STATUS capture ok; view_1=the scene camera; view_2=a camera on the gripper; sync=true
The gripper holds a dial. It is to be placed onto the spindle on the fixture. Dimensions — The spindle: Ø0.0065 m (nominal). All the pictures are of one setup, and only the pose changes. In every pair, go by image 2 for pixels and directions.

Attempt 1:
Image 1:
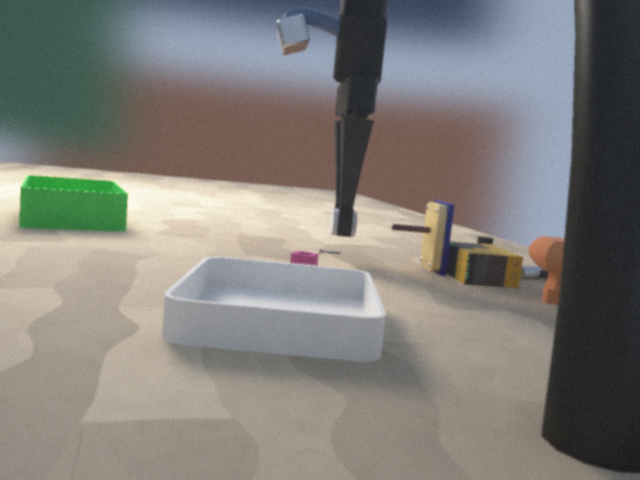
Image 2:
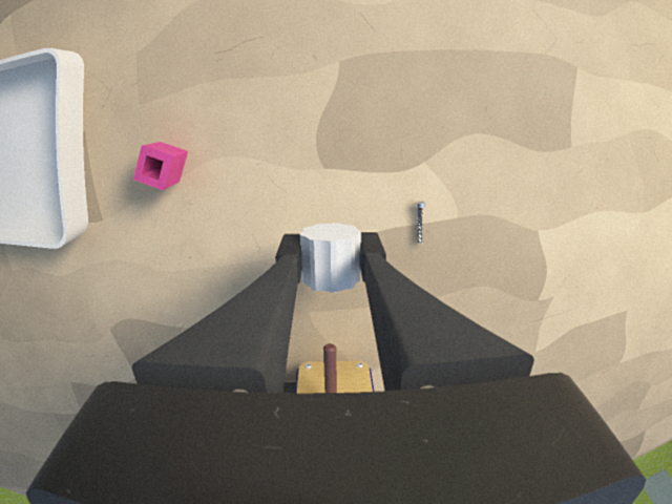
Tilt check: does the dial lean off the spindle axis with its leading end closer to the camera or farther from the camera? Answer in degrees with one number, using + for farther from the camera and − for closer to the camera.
0

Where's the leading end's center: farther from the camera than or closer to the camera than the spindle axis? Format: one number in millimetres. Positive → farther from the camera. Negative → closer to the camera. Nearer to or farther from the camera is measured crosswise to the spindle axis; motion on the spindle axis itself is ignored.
0.4

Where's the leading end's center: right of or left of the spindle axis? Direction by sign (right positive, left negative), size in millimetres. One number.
1.3

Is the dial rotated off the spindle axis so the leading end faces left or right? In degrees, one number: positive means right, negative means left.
0

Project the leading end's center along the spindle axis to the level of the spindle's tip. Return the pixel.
(332, 345)

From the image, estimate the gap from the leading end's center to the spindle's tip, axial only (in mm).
35.2 mm

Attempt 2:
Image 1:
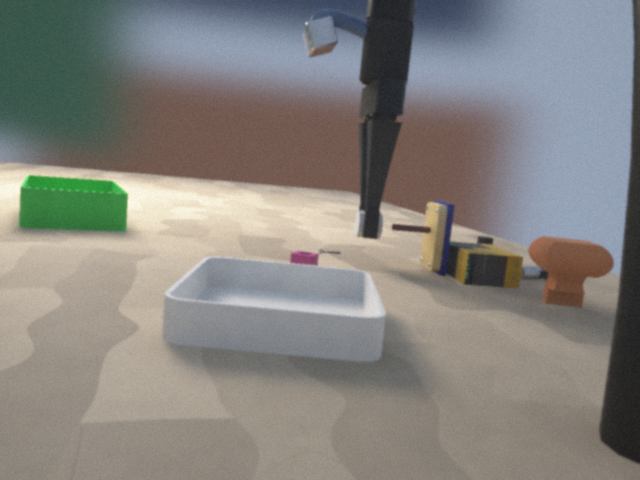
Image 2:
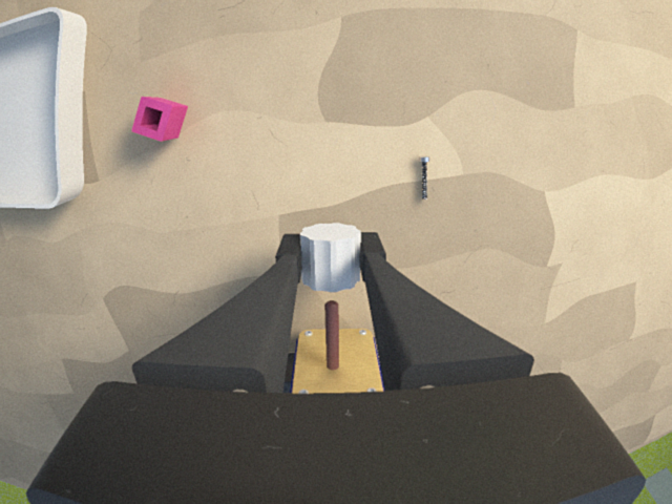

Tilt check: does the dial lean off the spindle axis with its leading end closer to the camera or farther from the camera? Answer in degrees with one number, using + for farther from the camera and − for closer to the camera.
0

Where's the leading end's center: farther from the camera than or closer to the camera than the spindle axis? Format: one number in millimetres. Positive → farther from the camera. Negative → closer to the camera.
0.0

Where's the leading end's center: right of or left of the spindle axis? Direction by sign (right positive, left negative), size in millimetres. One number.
0.0

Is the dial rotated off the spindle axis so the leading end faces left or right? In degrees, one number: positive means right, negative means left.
0

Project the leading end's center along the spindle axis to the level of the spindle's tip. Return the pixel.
(331, 302)

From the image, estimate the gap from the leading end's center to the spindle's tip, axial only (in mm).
11.3 mm

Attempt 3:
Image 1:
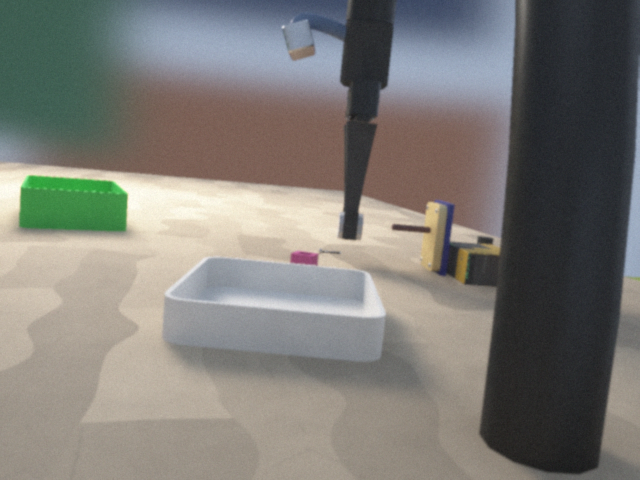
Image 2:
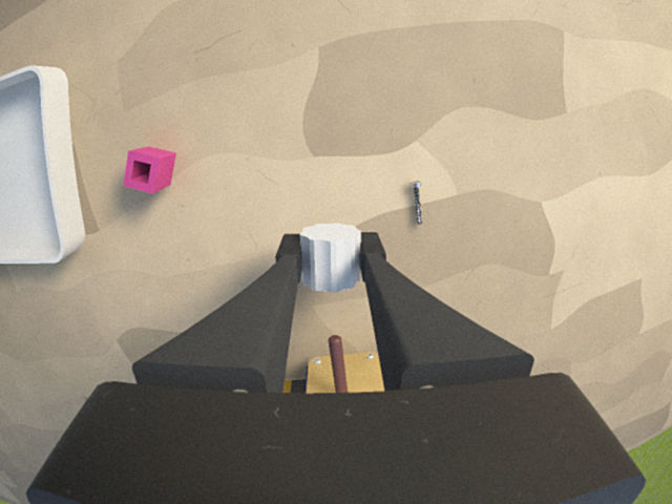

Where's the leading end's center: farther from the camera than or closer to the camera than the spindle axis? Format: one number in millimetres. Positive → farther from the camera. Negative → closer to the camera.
3.1

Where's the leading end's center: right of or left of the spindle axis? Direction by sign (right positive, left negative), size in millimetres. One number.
1.7

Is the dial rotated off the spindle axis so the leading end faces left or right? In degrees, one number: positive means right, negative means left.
-5

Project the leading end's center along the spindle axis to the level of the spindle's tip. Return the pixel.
(337, 333)

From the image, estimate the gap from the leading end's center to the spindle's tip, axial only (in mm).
28.3 mm

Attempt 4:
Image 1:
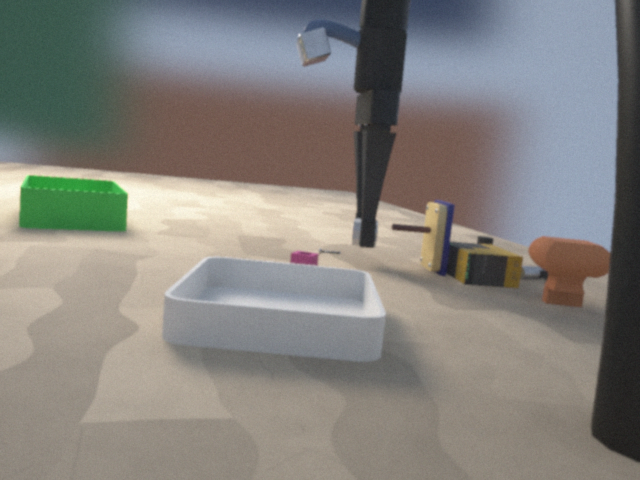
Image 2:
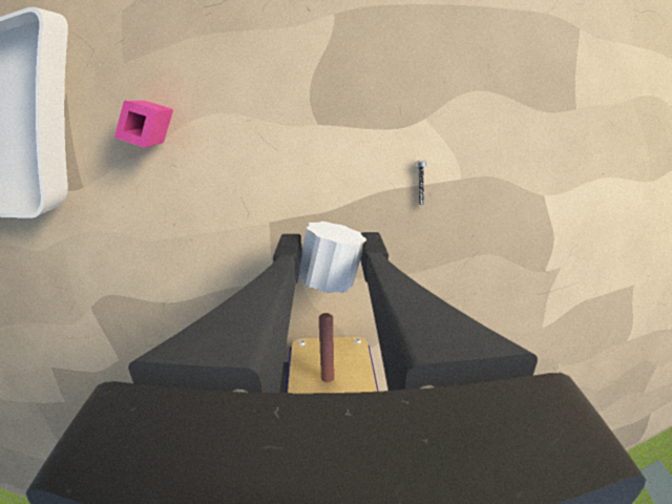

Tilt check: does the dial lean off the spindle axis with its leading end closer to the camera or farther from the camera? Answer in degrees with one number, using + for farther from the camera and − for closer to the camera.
0

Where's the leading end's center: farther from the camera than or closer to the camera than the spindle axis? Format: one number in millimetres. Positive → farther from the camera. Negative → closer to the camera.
8.2

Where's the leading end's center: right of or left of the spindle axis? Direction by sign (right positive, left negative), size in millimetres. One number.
-0.1

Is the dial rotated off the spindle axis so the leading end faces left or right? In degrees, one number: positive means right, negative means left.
-14

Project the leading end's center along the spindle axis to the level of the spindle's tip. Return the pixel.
(325, 305)

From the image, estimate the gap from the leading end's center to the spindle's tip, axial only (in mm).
13.5 mm

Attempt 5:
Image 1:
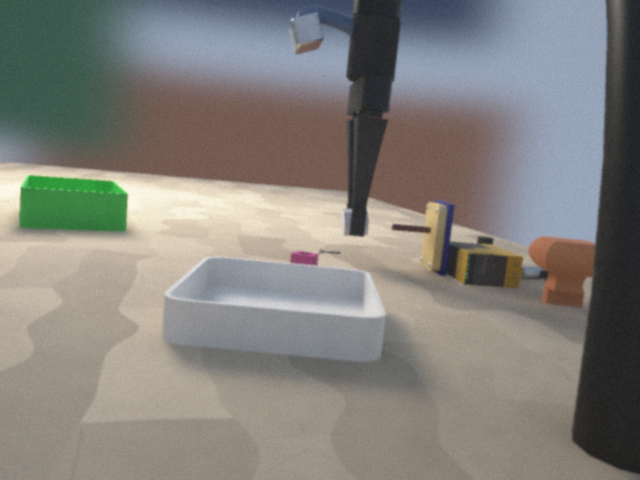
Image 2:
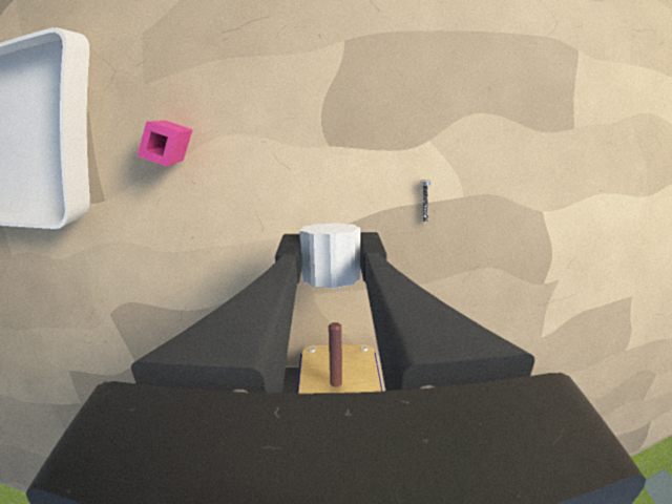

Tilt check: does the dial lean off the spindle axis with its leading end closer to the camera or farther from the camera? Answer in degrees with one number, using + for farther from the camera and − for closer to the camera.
-6

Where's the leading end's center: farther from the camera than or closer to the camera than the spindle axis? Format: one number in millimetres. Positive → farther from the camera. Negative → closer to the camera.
-2.5

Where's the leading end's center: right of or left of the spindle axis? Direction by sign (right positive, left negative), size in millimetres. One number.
-1.4

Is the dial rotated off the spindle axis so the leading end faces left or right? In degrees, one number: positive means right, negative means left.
0

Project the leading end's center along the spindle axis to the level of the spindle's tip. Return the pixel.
(332, 327)

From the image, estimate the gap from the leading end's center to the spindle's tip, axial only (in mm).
25.1 mm
